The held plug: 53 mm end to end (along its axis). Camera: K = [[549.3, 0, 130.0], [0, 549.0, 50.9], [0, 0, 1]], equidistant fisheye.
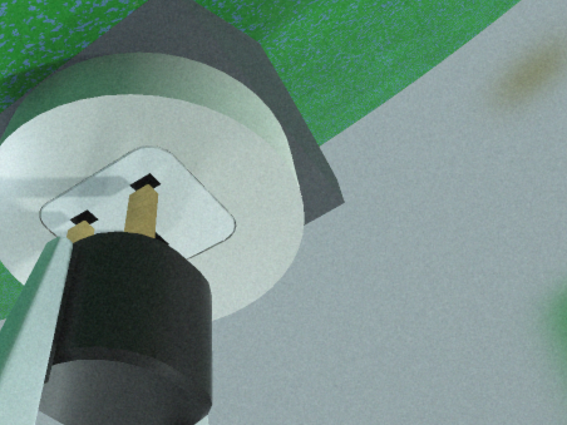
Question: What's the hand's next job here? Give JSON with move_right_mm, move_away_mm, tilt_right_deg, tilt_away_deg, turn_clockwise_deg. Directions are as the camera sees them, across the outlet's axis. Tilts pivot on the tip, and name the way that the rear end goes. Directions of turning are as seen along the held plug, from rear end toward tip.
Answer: {"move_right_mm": 0.1, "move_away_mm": -0.1, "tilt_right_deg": 0, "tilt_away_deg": 0, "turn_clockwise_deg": 0}
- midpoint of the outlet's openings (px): [136, 223]
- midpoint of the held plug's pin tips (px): [135, 232]
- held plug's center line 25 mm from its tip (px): [125, 304]
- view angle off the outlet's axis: 44°
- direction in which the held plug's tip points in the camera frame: [0.09, -0.44, 0.89]
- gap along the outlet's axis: 3.3 mm
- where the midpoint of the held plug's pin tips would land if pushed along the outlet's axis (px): [136, 224]
